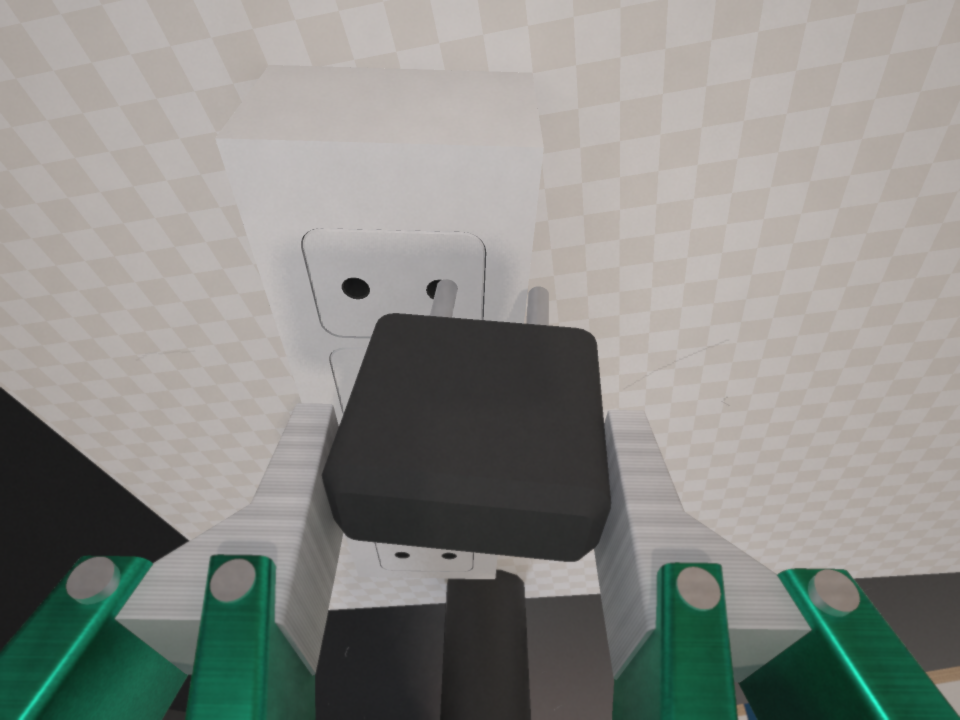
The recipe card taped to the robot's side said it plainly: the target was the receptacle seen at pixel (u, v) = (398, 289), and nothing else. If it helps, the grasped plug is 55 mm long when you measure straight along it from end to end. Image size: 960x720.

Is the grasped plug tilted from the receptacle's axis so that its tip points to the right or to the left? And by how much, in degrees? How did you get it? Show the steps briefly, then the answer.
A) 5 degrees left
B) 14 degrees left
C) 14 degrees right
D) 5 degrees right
Tip at [492, 290]
50 mm back along its center line: [466, 496]
If it were straight, that would be at [496, 507]
The difference has a component of 31.6 px to the left
At about 6.86 px/mm, that's 31.6 / 6.86 = 4.6 mm
Its back end leans asin(4.6 / 50) = 5° that way, so its tip points to the right
So: D

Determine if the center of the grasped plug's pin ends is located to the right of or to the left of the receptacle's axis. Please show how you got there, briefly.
Tip at [492, 290], receptacle at [398, 289]
Gap along the axis ≈ 7.3 mm
Pushed straight in, it lands at [492, 268]
Its miss has a component of 92.5 px to the right
Scale that way ≈ 4.53 px/mm
Offset = 92.5 / 4.53 = 20.4 mm
So: right

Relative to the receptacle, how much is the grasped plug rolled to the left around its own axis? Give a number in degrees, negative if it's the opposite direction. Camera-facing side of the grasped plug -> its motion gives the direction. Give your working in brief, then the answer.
Across its tip, its midline runs from [437, 285] to [548, 294]
Matched to the receptacle, that would run from [437, 285] to [548, 294]
So it's rolled about 0°
So: 0

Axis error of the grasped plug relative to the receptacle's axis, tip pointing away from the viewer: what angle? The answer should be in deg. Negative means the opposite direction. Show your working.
If it were straight, the grasped plug would be seen about 39° from end-on
It's seen about 36° from end-on
Its back end leans 39 - 36 = 3° toward the viewer, so its tip points away from the viewer
So: 3

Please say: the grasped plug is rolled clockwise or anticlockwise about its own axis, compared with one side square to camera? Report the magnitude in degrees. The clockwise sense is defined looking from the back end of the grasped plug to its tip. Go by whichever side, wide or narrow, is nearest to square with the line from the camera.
anticlockwise, 3 degrees

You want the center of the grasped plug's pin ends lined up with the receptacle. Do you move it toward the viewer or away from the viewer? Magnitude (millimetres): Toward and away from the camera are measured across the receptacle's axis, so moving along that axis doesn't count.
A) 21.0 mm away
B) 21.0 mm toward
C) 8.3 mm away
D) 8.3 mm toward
C

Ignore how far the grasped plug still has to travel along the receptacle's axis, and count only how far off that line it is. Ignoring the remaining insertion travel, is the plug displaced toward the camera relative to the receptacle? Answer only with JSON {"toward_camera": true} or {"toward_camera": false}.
{"toward_camera": true}

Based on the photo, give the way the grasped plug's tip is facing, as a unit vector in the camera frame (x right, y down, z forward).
[0.09, -0.68, 0.72]

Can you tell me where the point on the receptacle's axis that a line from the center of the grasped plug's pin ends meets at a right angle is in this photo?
[394, 311]

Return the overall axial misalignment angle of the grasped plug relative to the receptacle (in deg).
6 degrees
